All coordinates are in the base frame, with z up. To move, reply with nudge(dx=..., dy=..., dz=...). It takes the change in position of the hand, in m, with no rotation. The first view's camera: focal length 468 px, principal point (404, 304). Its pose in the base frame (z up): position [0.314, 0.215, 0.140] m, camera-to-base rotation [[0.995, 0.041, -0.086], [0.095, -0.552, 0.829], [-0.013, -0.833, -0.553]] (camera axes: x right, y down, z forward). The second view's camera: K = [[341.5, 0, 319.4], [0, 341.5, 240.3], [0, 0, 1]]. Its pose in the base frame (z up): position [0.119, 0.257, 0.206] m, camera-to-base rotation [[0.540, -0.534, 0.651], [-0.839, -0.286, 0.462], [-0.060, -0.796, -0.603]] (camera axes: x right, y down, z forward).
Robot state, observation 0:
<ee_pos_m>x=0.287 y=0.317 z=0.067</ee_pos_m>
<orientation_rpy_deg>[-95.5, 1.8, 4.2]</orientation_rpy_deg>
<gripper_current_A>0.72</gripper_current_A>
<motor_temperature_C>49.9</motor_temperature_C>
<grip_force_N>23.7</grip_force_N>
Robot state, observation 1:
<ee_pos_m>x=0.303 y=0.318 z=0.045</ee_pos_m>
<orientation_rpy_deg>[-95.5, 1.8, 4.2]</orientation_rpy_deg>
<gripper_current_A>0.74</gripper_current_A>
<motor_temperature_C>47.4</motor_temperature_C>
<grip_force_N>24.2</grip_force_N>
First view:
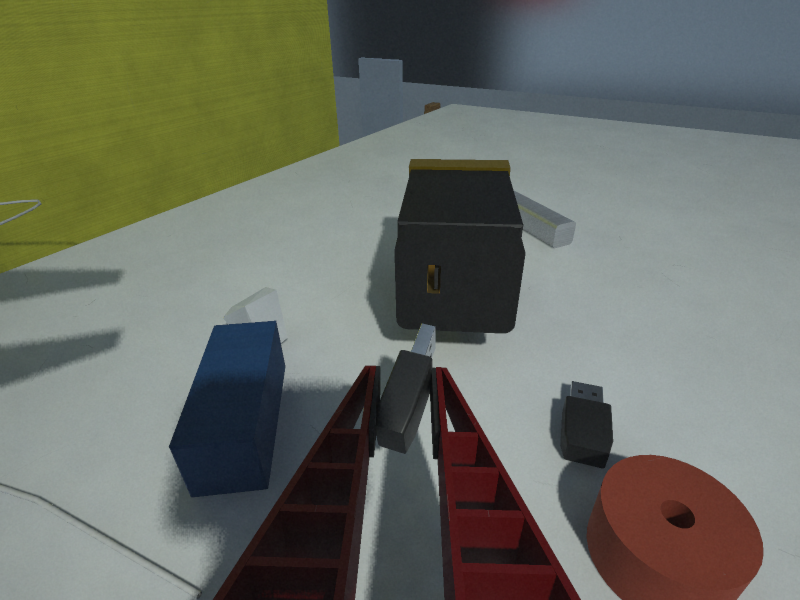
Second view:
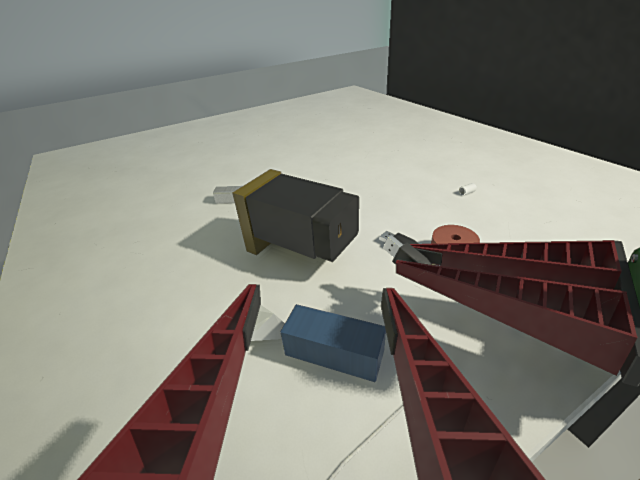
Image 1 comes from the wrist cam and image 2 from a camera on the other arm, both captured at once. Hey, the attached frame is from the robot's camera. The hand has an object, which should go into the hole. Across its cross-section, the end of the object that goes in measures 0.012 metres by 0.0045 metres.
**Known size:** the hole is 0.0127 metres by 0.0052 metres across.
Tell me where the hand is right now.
x=0.303 y=0.318 z=0.045
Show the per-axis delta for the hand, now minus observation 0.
x=0.016 y=0.001 z=-0.022
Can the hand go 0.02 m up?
nudge(dx=0.000, dy=0.000, dz=0.020)
